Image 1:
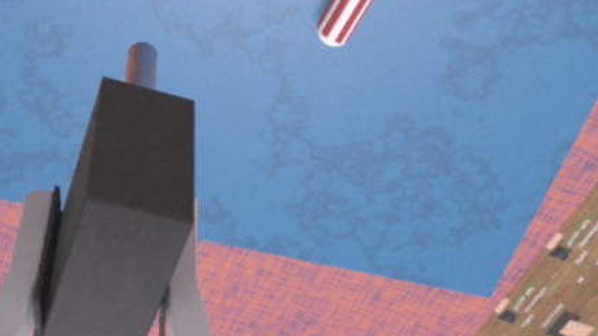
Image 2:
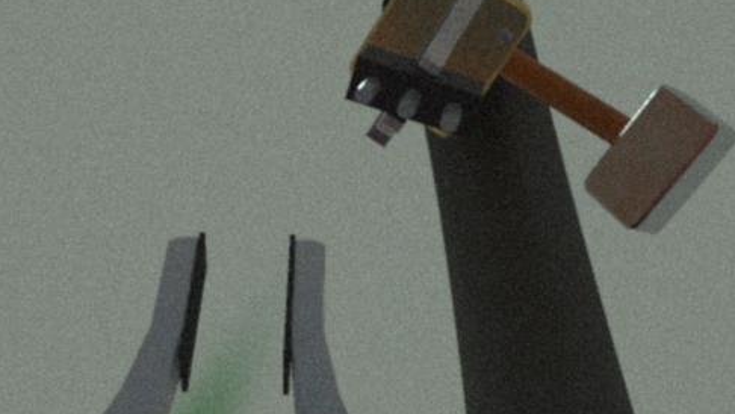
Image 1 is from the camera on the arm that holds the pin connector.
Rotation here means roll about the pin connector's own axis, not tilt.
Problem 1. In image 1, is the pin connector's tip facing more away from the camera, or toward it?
Away

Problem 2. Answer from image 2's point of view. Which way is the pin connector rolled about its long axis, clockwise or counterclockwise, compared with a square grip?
Counterclockwise

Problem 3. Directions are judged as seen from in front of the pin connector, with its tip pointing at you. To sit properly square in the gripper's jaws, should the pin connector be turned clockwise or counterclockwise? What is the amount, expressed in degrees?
16 degrees clockwise

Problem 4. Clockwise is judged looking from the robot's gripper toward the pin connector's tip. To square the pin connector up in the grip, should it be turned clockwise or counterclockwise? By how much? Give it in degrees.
16 degrees counterclockwise
